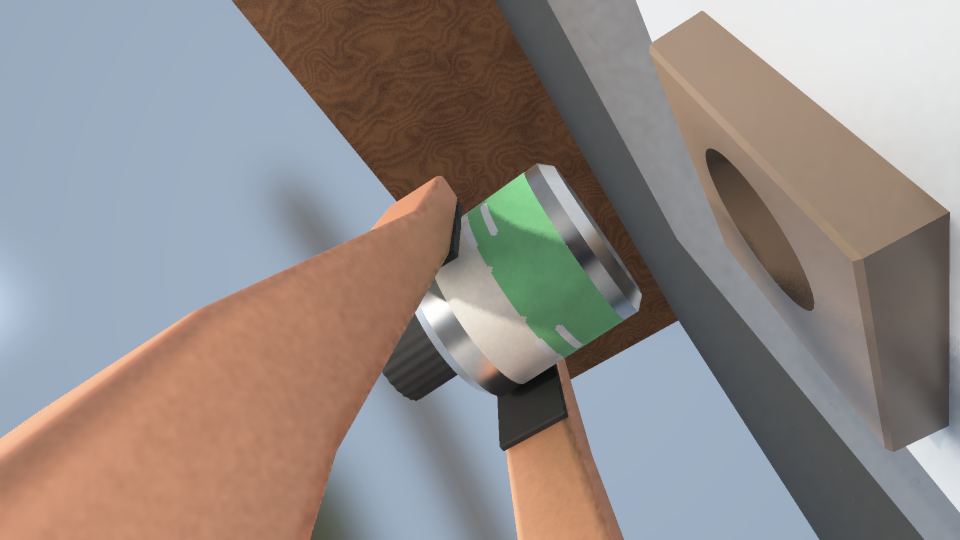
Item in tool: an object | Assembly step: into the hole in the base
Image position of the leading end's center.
[598, 229]
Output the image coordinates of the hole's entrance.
[756, 229]
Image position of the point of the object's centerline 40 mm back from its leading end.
[408, 357]
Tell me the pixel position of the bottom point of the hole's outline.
[807, 310]
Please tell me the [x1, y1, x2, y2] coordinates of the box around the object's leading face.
[554, 166, 641, 293]
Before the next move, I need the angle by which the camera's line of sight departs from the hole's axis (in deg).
80 degrees
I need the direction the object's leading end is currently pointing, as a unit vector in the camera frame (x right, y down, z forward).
[0.81, -0.55, -0.21]
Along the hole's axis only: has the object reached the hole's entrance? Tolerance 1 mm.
No
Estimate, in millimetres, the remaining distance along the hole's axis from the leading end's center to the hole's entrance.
22.1 mm
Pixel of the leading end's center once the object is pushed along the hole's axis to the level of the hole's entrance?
[719, 157]
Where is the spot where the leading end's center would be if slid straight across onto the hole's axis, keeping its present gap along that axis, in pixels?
[638, 295]
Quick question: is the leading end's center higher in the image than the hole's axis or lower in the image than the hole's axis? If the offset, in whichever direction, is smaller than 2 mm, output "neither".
Higher
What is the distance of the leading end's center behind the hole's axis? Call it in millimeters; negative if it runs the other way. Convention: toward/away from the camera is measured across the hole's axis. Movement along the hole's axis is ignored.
-5.6
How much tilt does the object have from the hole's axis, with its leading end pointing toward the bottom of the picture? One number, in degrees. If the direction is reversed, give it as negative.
-3
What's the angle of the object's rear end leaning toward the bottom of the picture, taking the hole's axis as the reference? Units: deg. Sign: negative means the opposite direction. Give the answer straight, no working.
3
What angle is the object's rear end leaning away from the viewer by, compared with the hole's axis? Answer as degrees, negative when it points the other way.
1
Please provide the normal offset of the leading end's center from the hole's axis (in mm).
14.2 mm
